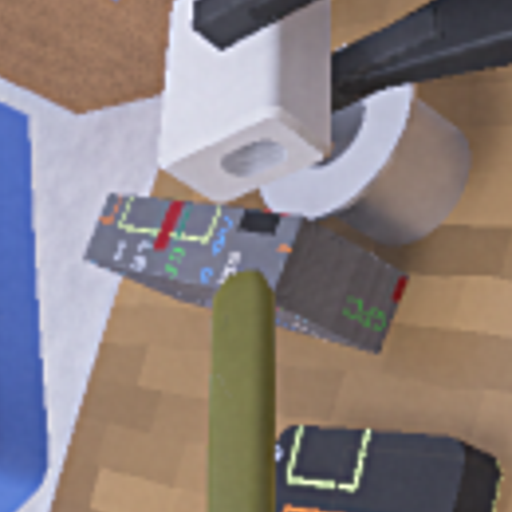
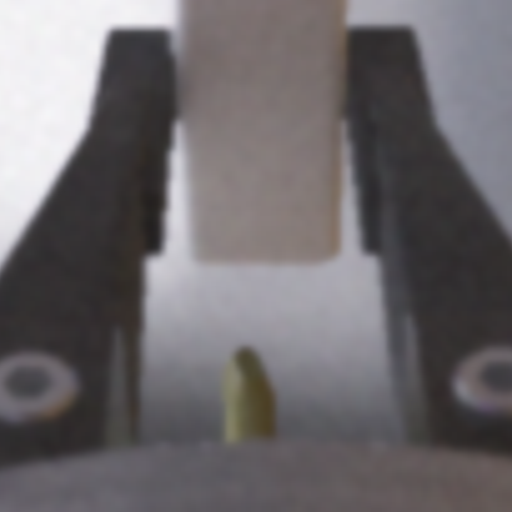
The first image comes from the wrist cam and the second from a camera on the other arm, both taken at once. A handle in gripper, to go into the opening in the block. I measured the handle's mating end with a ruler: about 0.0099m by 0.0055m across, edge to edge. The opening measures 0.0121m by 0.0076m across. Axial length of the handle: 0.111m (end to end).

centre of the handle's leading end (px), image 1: (244, 276)
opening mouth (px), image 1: (253, 159)
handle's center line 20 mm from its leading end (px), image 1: (241, 397)
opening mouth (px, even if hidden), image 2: (264, 212)
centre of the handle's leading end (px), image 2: (248, 362)
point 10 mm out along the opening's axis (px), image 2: (265, 277)
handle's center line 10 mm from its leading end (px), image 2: (250, 416)
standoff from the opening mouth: 23.6 mm
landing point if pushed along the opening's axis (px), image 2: (244, 216)
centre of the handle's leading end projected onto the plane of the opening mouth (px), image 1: (248, 151)
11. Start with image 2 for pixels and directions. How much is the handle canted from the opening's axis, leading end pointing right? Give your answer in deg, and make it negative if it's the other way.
0
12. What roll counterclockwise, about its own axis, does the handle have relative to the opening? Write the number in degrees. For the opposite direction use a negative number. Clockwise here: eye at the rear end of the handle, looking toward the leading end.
-16
